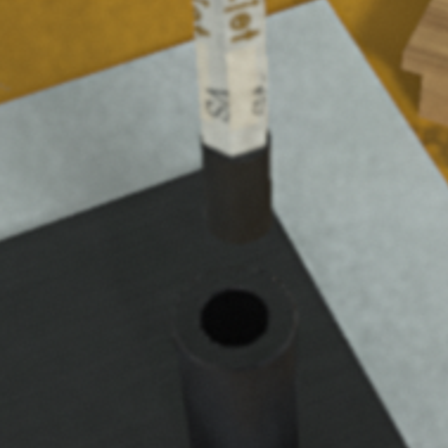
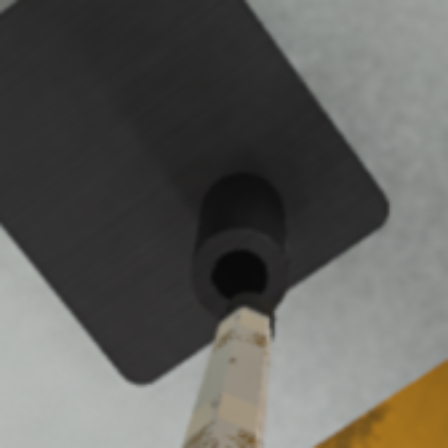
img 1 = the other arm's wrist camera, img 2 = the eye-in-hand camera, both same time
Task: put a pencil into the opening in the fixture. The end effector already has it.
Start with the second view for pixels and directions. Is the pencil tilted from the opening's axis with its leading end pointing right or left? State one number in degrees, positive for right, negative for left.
+2
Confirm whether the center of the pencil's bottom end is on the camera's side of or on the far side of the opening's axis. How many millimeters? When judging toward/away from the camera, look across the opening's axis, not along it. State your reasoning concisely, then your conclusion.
The second view: leading end at (249, 316), opening at (240, 277)
The first view: leading end at (239, 226), opening at (234, 316)
Let g be the gap along the axis, d the offset away from the second view's camera, and s the offset to the right in the second view
s ≈ 1.6 mm
In the second view it looks 6.1 mm out along the axis: 0.29 g + 0.96 d - 0.01 s = 6.1
In the first view it looks 10.7 mm out along the axis: 0.54 g - 0.8 d - 0.26 s = 10.7
Solving: g = 20.7 mm, d = 0.1 mm
Answer: Far side, 0.1 mm
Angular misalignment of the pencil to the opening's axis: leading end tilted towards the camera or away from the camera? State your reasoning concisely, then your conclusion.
If it were straight, the pencil would be seen about 19° from end-on
It's seen about 10° from end-on
Its back end leans 19 - 10 = 9° towards the camera, so its leading end points away from the camera
Answer: Away
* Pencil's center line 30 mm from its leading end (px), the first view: (230, 20)
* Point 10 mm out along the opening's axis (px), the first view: (231, 273)
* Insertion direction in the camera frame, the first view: [-0.02, 0.55, 0.84]
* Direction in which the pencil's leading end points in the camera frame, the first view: [-0.02, 0.67, 0.74]
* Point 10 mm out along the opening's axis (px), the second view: (239, 295)
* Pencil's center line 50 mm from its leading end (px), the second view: (235, 387)
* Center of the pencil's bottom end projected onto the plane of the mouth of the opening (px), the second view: (249, 277)
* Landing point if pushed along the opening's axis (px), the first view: (246, 319)
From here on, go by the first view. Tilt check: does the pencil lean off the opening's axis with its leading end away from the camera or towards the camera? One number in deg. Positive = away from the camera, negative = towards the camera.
-9
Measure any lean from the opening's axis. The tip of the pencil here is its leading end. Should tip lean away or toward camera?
away
